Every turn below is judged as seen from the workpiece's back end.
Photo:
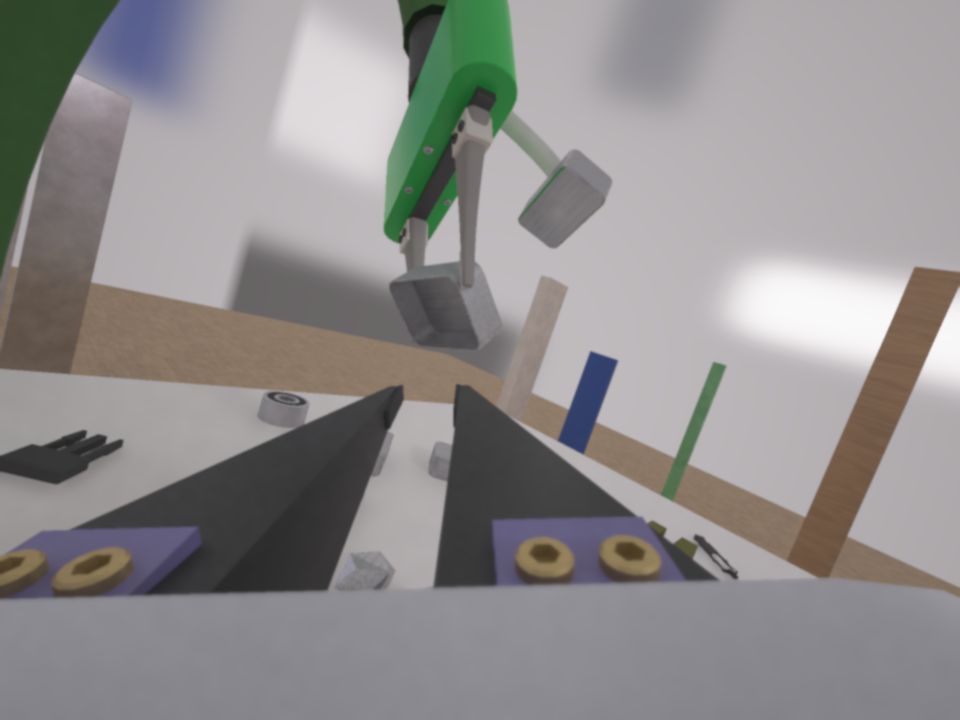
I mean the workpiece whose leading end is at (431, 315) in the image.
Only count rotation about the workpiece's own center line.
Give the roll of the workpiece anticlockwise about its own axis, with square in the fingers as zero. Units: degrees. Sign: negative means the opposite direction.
+28.4
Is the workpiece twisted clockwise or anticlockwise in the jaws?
anticlockwise
